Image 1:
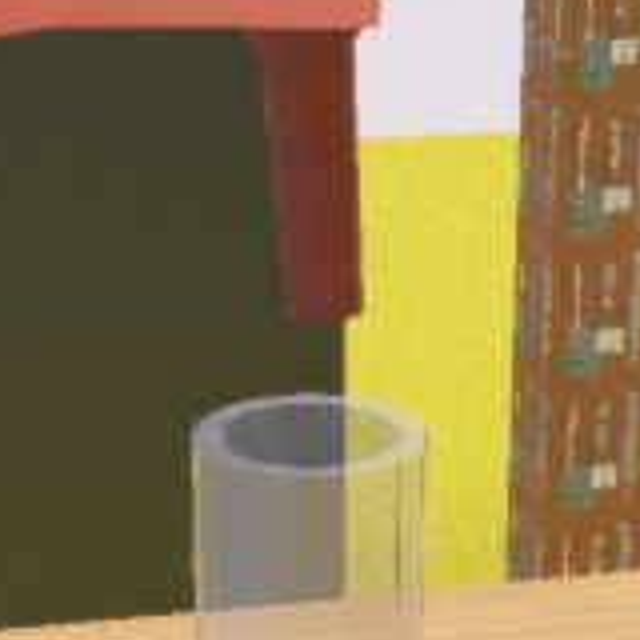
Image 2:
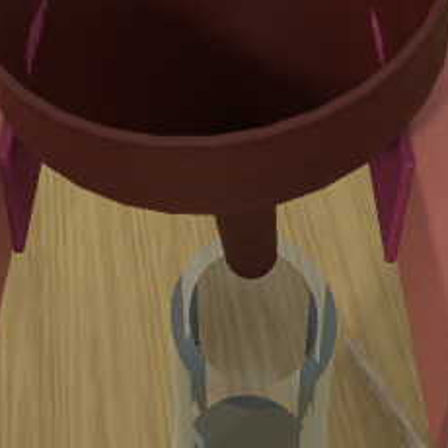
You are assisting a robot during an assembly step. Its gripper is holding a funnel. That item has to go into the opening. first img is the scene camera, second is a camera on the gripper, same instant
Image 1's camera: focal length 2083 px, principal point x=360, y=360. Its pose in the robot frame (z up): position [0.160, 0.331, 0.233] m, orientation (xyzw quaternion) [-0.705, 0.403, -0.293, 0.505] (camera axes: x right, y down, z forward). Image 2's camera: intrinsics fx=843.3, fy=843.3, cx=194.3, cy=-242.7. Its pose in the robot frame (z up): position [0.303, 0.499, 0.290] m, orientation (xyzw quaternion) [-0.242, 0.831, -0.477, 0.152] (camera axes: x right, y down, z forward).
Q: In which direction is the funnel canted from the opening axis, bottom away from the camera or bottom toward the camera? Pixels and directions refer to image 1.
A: toward
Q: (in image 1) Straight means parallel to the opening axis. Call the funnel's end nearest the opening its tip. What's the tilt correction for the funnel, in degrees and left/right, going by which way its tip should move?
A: 4° left
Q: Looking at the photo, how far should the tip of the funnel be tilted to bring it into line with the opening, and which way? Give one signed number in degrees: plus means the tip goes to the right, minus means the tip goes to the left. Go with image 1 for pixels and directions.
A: -4°
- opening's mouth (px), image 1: x=310, y=434
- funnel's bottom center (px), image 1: x=326, y=314
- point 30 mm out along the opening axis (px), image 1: x=309, y=156
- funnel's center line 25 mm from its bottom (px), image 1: x=308, y=73
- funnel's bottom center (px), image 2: x=250, y=250
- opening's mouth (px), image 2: x=253, y=312
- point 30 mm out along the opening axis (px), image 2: x=256, y=190
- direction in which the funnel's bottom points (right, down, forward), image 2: [0.11, 0.82, 0.56]
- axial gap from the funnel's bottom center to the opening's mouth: 13.1 mm
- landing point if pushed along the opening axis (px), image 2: x=249, y=300
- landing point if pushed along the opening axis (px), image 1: x=326, y=432
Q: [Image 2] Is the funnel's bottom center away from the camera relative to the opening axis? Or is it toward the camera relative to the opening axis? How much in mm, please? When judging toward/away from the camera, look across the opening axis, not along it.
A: away, 1.7 mm
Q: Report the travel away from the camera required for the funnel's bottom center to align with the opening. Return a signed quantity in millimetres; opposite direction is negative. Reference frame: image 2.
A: -1.7
